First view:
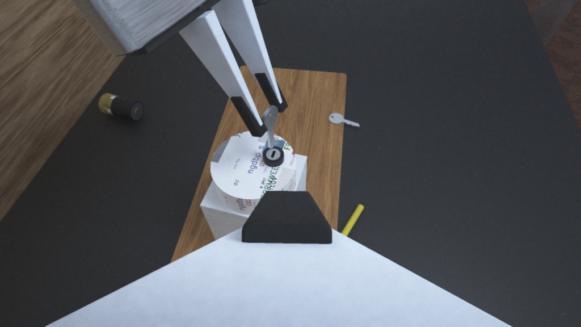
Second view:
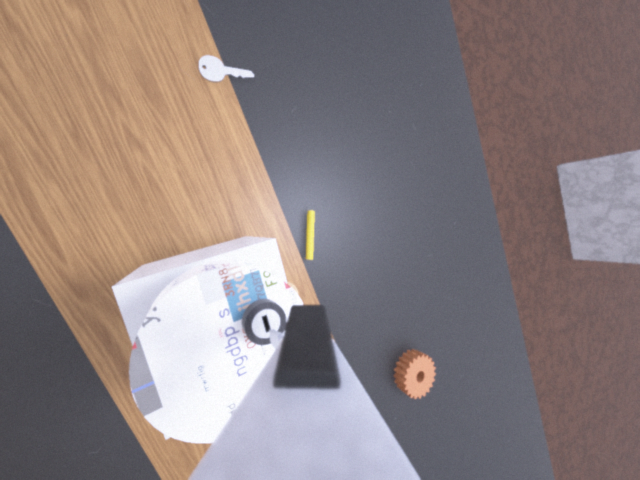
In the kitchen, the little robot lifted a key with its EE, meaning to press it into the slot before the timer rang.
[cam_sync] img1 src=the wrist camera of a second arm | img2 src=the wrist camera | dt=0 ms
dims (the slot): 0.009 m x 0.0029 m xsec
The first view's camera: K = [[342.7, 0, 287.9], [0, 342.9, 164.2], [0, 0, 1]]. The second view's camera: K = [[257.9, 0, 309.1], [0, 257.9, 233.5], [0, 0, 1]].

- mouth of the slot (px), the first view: [273, 154]
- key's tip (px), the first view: [272, 146]
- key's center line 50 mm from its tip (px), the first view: [268, 110]
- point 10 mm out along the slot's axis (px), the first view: [272, 147]
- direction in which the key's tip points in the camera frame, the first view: [0.02, 0.60, 0.80]
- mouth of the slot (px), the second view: [266, 323]
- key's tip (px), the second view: [271, 332]
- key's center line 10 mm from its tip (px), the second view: [278, 340]
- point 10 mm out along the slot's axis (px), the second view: [272, 330]
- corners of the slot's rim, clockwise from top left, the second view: [261, 316], [266, 314], [271, 330], [265, 333]
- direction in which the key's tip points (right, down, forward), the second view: [-0.42, -0.01, 0.91]
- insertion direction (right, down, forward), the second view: [-0.42, -0.01, 0.91]
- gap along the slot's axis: 11.4 mm
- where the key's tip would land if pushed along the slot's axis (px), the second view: [265, 324]
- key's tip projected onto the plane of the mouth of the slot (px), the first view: [272, 154]

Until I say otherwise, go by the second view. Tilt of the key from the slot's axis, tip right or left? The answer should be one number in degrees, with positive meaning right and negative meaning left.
0

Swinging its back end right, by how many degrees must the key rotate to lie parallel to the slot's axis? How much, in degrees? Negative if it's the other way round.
0

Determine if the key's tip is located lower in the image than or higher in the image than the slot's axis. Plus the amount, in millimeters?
lower, 0.2 mm

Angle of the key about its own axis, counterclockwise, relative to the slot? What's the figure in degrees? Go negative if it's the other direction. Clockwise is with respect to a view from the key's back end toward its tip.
-16

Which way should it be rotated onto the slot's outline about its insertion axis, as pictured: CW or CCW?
CCW
